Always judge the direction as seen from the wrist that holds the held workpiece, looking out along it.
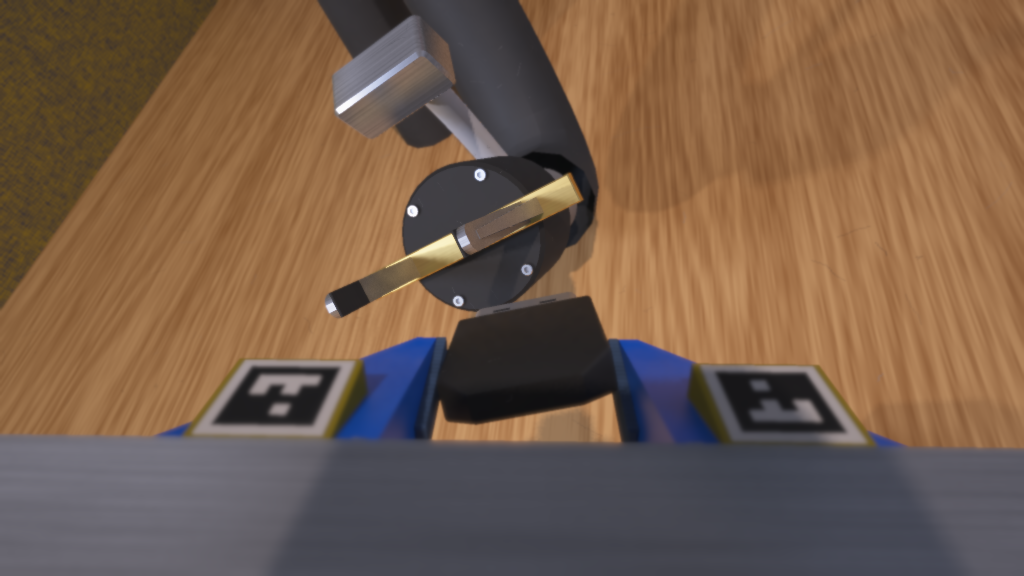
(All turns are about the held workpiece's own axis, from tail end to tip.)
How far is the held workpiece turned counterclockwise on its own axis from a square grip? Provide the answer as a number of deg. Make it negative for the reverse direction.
12
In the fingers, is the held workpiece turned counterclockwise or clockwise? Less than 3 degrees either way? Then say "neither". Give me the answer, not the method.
Counterclockwise
